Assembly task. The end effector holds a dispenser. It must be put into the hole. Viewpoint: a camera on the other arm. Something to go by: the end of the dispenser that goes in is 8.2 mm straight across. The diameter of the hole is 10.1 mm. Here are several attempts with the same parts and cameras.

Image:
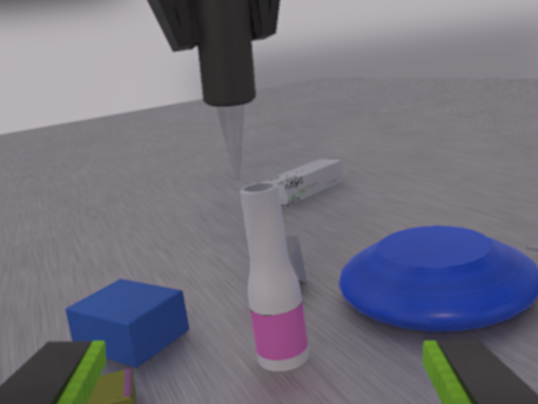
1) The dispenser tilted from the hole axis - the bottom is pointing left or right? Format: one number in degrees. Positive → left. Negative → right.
3
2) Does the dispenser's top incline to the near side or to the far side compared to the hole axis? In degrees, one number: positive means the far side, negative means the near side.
-6
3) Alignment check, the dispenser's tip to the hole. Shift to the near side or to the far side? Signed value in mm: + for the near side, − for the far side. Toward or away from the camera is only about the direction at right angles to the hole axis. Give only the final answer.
-23.8
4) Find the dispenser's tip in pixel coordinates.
(237, 179)

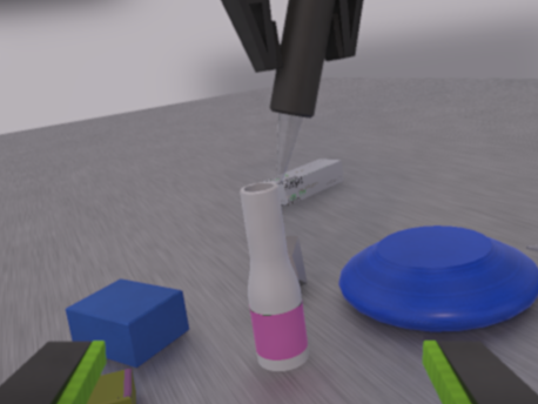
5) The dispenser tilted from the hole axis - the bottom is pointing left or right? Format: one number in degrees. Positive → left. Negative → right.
18
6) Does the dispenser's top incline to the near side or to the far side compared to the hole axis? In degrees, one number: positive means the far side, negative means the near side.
6
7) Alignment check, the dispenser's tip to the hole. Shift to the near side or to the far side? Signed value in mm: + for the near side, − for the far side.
-3.5
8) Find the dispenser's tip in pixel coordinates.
(278, 183)

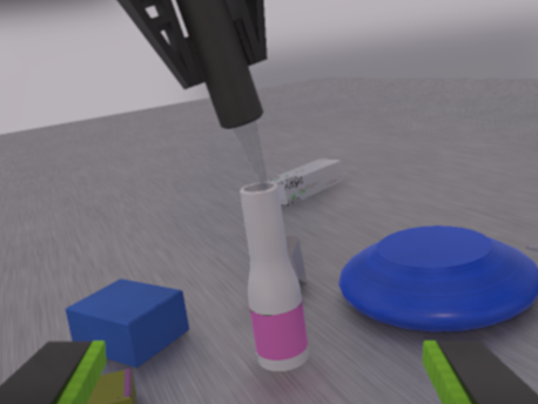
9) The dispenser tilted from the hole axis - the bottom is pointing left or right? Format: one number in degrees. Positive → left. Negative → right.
-11
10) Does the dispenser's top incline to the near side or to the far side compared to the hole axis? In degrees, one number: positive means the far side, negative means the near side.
-3
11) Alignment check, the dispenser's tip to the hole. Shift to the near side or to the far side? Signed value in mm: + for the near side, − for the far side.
-0.9
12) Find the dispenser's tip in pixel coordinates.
(265, 186)

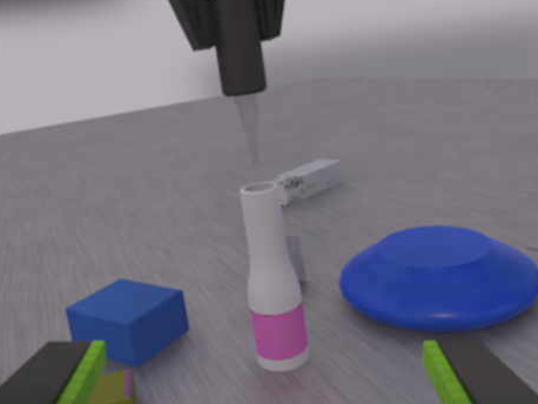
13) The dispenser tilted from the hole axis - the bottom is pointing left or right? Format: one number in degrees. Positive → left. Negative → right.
0
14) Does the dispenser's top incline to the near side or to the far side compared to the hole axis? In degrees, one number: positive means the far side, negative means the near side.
0
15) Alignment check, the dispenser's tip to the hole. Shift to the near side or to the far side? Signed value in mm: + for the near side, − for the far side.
0.0
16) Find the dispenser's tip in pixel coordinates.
(255, 161)

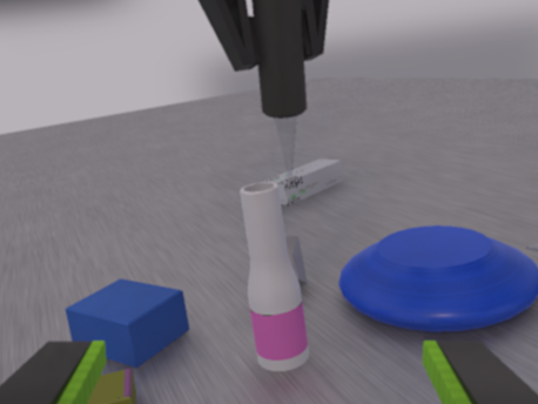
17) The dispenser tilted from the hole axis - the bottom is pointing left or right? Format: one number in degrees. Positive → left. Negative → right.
3
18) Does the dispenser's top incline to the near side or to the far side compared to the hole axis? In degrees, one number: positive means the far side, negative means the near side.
-10
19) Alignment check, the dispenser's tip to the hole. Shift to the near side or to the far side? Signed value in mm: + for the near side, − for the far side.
3.8
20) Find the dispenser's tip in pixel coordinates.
(289, 176)

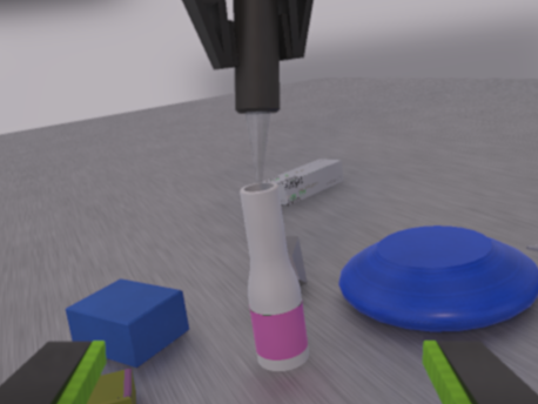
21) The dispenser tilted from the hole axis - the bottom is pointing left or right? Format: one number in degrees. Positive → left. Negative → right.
7
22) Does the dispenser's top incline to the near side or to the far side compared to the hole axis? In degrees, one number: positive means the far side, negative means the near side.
11
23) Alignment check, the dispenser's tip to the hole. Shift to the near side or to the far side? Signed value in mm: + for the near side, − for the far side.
-4.7
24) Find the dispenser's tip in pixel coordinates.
(259, 183)

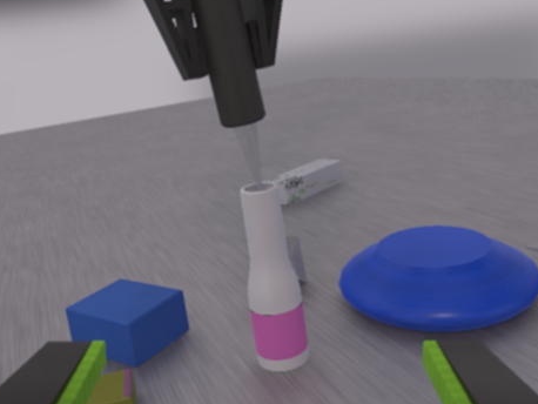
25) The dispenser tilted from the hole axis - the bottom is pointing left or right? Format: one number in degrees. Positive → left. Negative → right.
-5
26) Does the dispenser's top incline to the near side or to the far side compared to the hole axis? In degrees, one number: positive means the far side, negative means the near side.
-2
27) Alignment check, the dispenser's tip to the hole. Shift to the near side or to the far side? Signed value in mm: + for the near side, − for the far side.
-4.2
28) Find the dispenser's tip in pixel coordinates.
(260, 189)

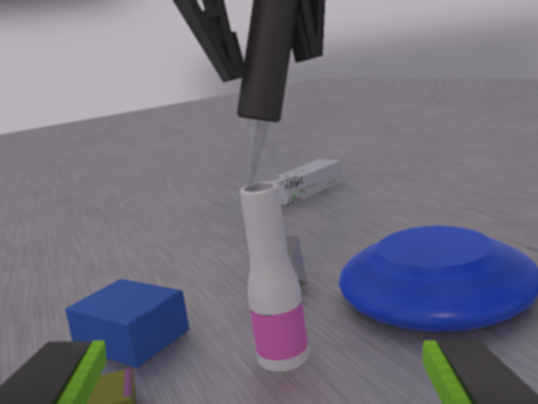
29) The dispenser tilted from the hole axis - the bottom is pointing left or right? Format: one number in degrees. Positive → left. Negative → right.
17
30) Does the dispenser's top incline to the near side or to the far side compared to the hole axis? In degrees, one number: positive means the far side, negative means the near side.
7
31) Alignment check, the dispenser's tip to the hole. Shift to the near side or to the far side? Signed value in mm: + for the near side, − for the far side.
-0.8
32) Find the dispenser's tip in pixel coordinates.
(248, 188)
